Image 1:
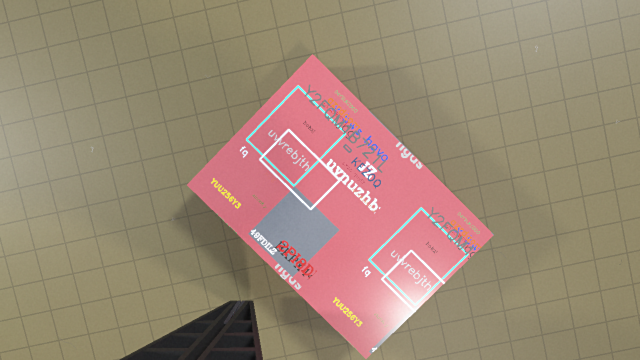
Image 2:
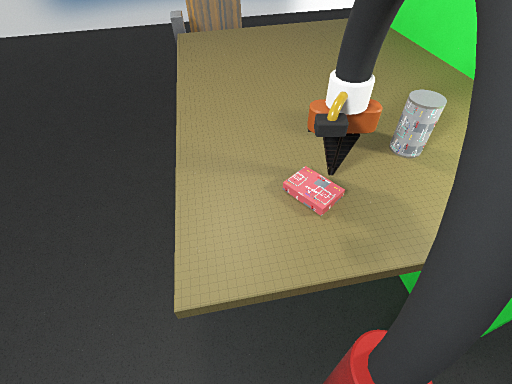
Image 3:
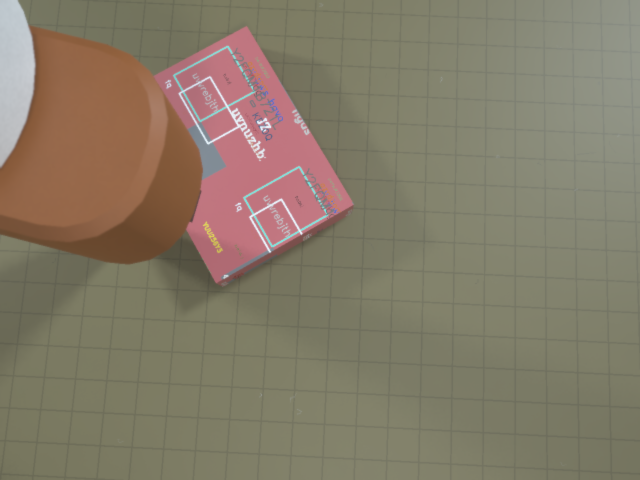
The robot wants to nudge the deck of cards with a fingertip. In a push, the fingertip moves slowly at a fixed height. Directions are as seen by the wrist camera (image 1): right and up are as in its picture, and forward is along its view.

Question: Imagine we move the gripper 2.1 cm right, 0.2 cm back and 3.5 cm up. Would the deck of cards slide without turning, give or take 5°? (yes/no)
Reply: no

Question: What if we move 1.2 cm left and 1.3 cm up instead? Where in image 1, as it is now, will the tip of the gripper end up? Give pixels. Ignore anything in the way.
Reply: [212, 281]
